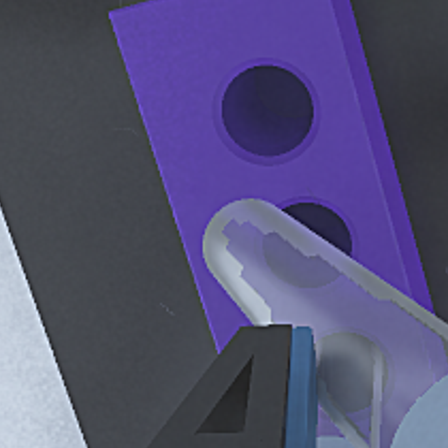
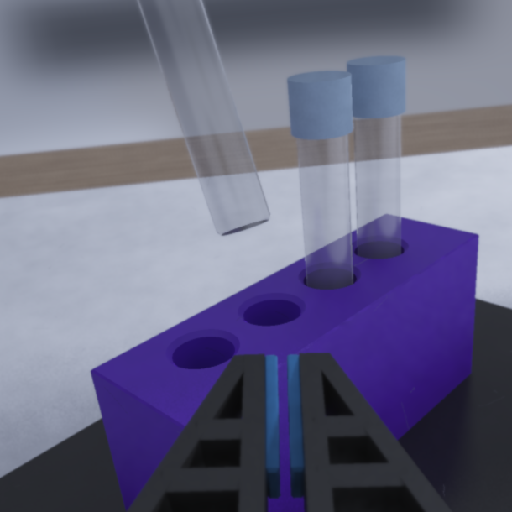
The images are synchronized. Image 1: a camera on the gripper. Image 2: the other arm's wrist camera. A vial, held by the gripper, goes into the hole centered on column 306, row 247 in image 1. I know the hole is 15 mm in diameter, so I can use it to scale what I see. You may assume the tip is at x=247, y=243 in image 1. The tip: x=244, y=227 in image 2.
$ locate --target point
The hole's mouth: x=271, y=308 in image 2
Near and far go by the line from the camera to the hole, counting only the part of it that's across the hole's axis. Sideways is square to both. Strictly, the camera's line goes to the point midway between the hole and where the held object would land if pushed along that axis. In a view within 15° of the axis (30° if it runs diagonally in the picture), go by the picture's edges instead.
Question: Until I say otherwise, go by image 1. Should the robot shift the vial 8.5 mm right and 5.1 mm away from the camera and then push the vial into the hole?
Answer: Not yet. Tilt the vial's rear end 16.5 degrees left and 11.1 degrees away from the camera, pivoting on its tip. Then make that move, and guide it straight in.
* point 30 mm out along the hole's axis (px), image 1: x=288, y=305
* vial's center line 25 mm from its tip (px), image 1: x=290, y=282
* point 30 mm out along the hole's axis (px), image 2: x=260, y=198
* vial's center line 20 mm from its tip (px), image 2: x=216, y=141
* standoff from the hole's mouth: 26.5 mm
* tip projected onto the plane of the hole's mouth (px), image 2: x=256, y=327
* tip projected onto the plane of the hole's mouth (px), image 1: x=269, y=201
